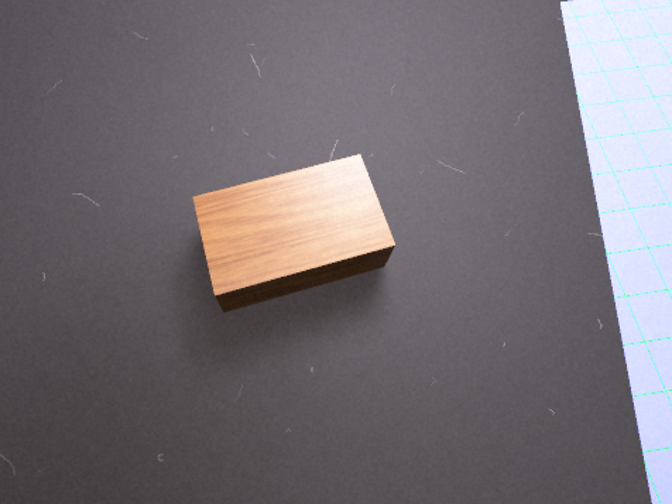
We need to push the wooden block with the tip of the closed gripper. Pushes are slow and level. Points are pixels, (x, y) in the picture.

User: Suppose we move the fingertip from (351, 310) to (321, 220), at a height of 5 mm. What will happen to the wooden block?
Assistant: It slides, and turns counterclockwise by about 30° (seen from above).
